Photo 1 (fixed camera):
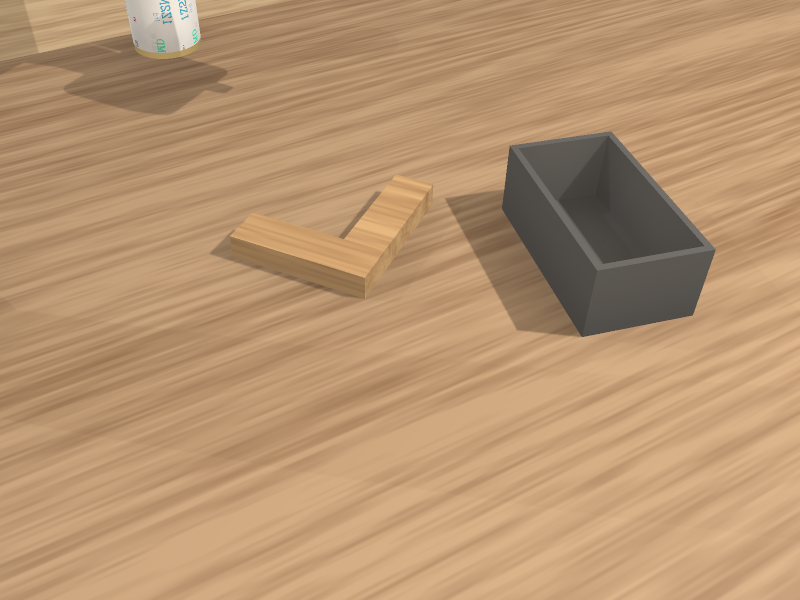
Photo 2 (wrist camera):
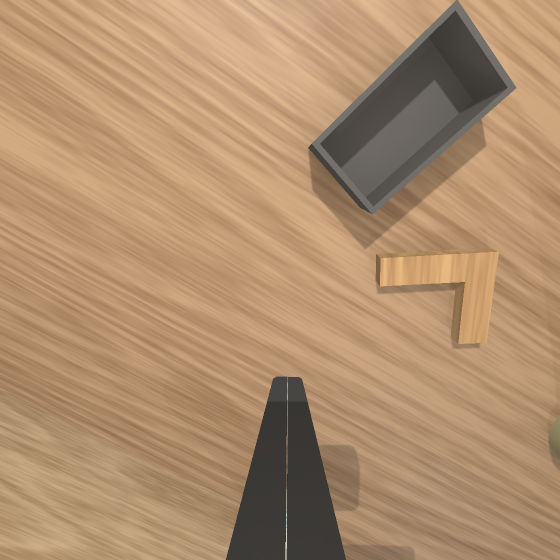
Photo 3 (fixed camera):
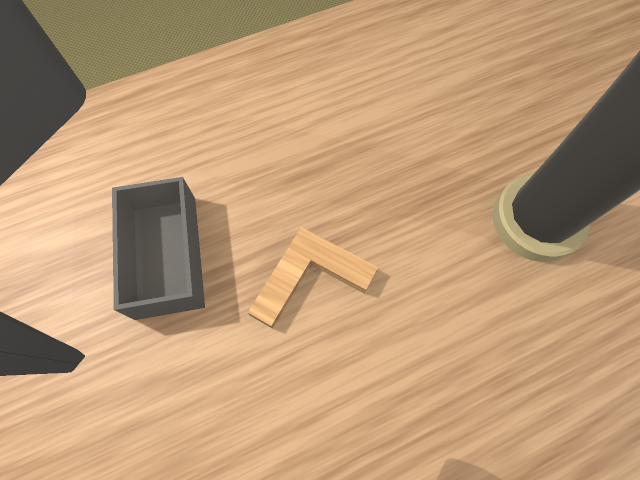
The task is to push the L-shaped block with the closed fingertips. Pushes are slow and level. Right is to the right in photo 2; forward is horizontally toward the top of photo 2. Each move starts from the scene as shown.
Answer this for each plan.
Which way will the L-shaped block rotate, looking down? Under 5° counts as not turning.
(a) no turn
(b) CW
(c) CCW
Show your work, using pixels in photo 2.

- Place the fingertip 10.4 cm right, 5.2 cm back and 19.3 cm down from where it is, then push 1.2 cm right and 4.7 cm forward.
Center of mass: (448, 283)
Path: (404, 305) to (424, 255)
Looking along the push, its line passes 3.0 cm left of the center of mass.
Pushing on the left turns it clockwise.
Answer: b

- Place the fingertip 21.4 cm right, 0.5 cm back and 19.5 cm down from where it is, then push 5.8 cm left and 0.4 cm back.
Center of mass: (448, 283)
Path: (540, 254) to (470, 258)
Looking along the push, its line passes 2.1 cm right of the center of mass.
Pushing on the right turns it counterclockwise.
Answer: c

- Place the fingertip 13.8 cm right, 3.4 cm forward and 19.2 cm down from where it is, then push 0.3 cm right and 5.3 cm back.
Center of mass: (448, 283)
Path: (458, 209) to (452, 271)
Looking along the push, its line passes 0.1 cm left of the center of mass.
That leaves almost no lever to turn it.
Answer: a

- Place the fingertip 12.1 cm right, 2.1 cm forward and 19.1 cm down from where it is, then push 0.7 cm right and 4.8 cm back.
Center of mass: (448, 283)
Path: (436, 224) to (436, 280)
Looking along the push, its line passes 1.2 cm right of the center of mass.
Pushing on the right turns it counterclockwise.
Answer: c

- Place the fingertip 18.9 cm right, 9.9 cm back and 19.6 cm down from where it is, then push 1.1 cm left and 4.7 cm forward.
Center of mass: (448, 283)
Path: (488, 352) to (486, 305)
Looking along the push, its line passes 3.1 cm right of the center of mass.
The fingertip meets that side 81° from head-on, so it slides along it, and the force ends up near the center of mass.
Answer: a

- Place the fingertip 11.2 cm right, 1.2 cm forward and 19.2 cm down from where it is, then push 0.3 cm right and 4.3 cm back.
Center of mass: (448, 283)
Path: (422, 235) to (419, 284)
Looking along the push, its line passes 2.6 cm right of the center of mass.
Pushing on the right turns it counterclockwise.
Answer: c

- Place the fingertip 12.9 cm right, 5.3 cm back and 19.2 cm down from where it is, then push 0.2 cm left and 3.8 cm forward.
Center of mass: (448, 283)
Path: (432, 307) to (435, 266)
Looking along the push, its line passes 1.4 cm left of the center of mass.
Pushing on the left turns it clockwise.
Answer: b

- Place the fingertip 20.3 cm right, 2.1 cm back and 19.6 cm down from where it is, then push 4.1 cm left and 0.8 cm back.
Center of mass: (448, 283)
Path: (522, 272) to (472, 280)
Looking along the push, its line passes 0.1 cm left of the center of mass.
That leaves almost no lever to turn it.
Answer: a
